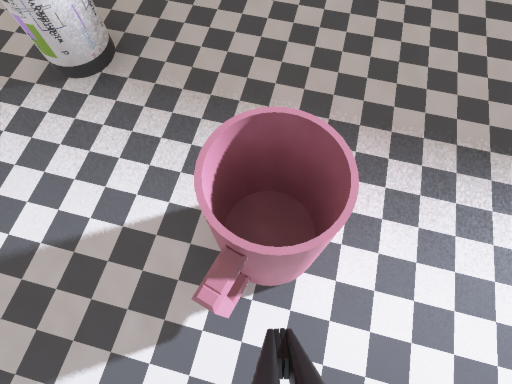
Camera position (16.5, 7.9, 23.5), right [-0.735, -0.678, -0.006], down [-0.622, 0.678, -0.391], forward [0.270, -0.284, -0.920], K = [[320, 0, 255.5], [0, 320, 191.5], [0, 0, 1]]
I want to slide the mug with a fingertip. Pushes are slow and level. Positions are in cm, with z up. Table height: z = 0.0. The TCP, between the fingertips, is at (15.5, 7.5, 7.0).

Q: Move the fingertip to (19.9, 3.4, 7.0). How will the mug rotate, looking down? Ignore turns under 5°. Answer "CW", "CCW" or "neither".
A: neither

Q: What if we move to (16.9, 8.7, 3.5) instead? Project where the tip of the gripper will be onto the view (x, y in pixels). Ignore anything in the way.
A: (243, 333)

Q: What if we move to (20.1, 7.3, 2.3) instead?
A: (222, 279)

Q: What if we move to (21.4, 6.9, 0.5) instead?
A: (216, 266)

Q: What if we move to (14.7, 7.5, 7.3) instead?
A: (293, 350)

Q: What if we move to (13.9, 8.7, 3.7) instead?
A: (284, 375)

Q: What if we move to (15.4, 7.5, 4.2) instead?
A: (277, 336)

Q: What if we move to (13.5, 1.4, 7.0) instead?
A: (387, 268)

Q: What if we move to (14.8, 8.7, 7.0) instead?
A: (273, 371)
